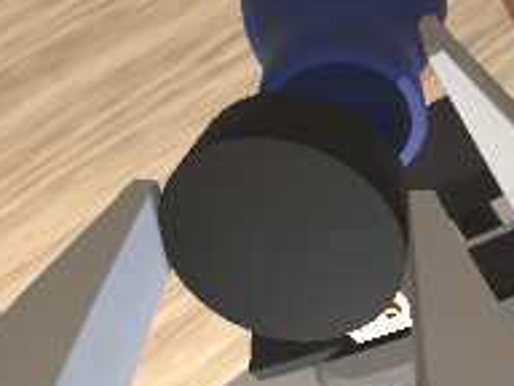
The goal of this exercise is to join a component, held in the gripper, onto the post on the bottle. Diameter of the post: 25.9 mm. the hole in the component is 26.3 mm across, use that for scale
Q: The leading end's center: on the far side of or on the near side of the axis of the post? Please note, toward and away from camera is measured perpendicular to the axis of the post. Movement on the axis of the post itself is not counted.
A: far side
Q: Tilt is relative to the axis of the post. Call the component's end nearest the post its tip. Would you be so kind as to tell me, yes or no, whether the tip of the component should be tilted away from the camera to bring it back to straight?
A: No
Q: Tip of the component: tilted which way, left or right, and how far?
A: 8° to the right
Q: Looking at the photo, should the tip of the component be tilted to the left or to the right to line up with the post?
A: To the left.
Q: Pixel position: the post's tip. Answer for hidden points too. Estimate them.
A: (340, 125)
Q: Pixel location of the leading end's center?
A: (298, 192)
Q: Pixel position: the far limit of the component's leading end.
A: (295, 276)
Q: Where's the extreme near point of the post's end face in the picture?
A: (347, 51)
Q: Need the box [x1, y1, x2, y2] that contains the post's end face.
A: [257, 51, 424, 188]
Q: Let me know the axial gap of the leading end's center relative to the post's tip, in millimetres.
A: 10.7 mm
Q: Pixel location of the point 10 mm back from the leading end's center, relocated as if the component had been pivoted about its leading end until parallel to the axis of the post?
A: (294, 245)
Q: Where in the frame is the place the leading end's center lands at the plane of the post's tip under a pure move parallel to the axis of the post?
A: (303, 145)
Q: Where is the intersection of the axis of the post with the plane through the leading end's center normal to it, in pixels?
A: (339, 171)
